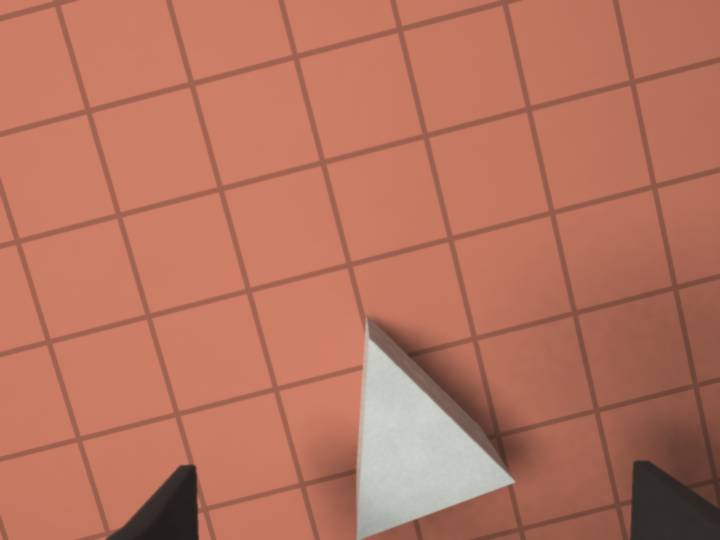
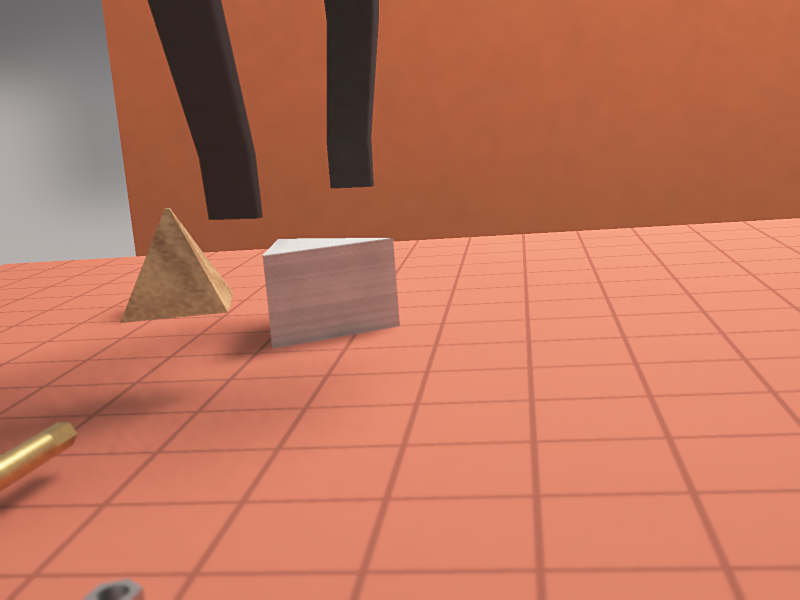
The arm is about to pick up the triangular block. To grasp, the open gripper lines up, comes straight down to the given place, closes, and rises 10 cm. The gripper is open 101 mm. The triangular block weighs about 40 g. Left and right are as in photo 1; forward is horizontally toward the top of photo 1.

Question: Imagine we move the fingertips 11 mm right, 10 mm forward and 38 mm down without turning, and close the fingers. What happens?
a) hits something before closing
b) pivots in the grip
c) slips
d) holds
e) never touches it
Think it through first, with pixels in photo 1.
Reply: Open fingertips: (272, 406) and (596, 403)
Their height above the table: 17 mm
Way in: clear.
The fingers overlap it by 21 mm from their tips.
Width at the pads: 37 mm
Once gripped, the pads press on it about 25° from head-on.
Weight: about 40 g
Center of mass: (406, 426), 6 mm horizontally from the middle of where it's gripped
The pads can hold that.
Answer: d

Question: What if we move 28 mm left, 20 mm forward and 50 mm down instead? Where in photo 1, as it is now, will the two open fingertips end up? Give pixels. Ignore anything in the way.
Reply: (162, 364) and (465, 361)

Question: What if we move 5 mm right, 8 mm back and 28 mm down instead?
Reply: (247, 479) and (591, 475)

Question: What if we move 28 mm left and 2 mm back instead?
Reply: (78, 515) and (513, 511)
